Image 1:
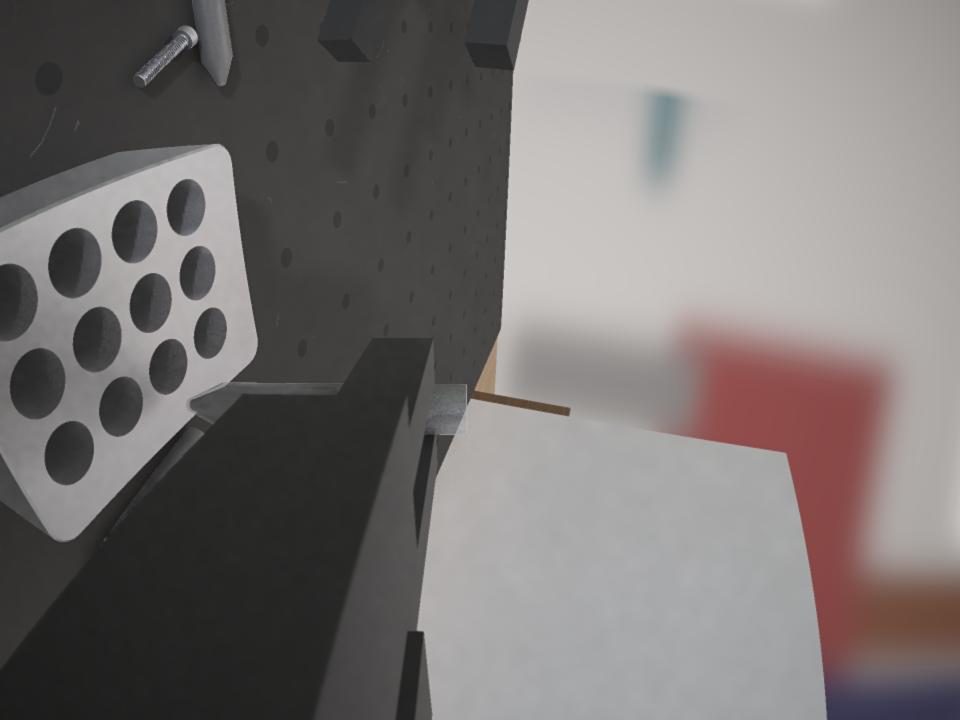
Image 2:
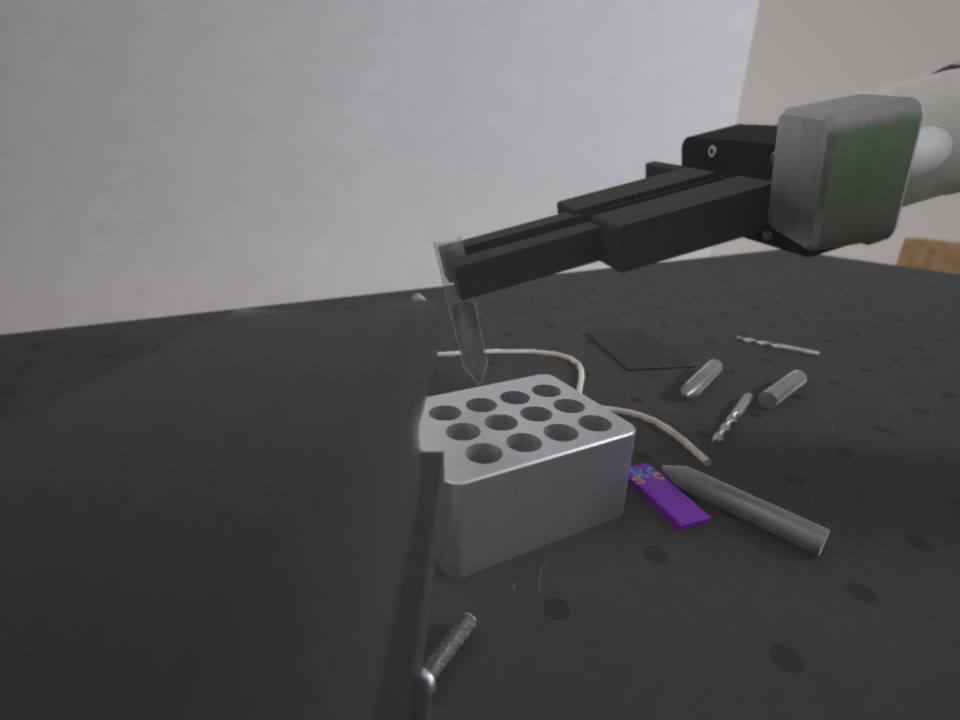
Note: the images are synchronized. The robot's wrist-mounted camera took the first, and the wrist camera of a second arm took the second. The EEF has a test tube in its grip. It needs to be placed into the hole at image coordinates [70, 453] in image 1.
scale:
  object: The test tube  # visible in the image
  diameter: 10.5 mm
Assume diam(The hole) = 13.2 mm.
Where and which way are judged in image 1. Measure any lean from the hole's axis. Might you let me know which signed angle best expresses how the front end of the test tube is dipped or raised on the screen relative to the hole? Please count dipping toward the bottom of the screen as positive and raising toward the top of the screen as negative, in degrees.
+12.8°
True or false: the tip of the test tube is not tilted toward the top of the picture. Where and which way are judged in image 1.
True
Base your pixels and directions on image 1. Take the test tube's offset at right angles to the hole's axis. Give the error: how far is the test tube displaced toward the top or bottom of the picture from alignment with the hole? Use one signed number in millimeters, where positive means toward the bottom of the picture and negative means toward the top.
-18.9 mm
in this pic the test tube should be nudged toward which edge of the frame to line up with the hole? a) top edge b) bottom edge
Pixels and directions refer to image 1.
b
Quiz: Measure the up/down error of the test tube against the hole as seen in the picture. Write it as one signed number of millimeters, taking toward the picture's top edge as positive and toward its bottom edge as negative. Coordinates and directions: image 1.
+18.9 mm
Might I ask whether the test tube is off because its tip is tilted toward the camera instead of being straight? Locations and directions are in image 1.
Yes
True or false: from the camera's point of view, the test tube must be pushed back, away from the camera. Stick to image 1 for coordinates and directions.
False
